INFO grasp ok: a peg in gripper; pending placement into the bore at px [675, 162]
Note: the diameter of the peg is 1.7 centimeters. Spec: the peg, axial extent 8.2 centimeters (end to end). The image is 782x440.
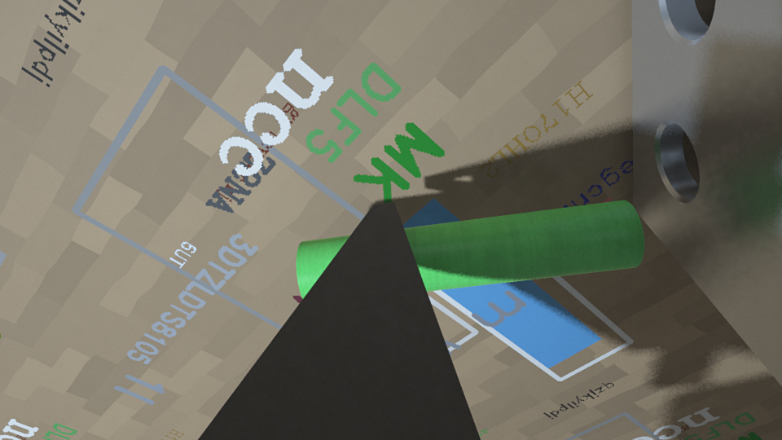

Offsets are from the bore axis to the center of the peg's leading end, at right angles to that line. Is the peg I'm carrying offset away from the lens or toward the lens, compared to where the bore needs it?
It's offset away from the lens.
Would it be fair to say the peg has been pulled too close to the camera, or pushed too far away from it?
pushed
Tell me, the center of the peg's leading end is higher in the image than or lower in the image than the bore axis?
lower
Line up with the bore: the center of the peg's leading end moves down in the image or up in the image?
up
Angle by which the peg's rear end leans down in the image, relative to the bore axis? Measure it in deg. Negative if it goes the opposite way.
-6.6
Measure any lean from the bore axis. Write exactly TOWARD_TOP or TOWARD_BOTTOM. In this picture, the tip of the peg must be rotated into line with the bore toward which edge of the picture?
TOWARD_TOP
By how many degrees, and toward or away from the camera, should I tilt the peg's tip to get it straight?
5.8 degrees, toward the camera.
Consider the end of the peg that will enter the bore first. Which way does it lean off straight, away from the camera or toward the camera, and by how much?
Away from the camera, 5.8°
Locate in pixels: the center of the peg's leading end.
[627, 233]
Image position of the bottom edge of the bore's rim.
[686, 199]
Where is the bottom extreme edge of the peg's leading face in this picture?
[632, 267]
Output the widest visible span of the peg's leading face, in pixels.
68 px
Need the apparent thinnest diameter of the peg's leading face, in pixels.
30 px
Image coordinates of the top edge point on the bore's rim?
[664, 126]
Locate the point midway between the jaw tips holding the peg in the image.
[391, 240]
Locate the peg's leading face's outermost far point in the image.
[613, 234]
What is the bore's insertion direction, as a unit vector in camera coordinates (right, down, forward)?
[0.95, -0.25, -0.18]
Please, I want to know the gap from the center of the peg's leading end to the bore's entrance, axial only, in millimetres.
12 mm
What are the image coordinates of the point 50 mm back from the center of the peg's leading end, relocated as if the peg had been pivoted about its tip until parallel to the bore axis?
[433, 278]
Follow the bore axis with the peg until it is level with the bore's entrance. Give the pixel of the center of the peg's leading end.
[679, 221]
